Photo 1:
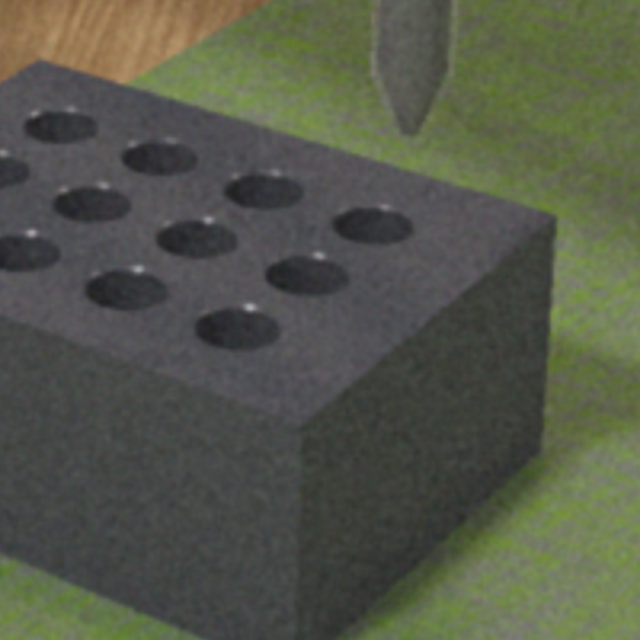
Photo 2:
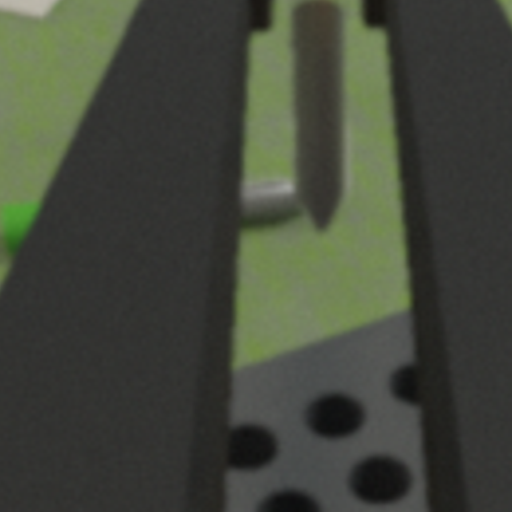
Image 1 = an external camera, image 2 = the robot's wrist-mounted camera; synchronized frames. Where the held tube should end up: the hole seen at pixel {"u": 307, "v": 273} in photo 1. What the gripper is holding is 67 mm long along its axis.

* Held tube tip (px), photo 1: (409, 139)
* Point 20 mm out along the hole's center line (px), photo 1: (312, 110)
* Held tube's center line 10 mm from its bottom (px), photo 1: (413, 51)
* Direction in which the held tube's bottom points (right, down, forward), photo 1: [0.06, 0.91, 0.40]
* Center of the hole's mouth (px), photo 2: (334, 414)
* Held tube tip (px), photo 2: (321, 230)
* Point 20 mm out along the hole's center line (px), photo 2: (333, 318)
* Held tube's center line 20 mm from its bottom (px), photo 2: (319, 119)
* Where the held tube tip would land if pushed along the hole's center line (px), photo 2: (323, 342)
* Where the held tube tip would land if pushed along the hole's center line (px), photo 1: (400, 334)

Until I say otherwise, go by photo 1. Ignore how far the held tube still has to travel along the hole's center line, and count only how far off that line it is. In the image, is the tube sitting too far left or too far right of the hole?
Right

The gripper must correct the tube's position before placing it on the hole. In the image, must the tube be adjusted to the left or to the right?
To the left

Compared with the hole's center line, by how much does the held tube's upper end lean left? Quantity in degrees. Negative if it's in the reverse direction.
0

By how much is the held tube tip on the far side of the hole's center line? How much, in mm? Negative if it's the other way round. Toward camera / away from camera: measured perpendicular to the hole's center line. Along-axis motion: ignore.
-11.8
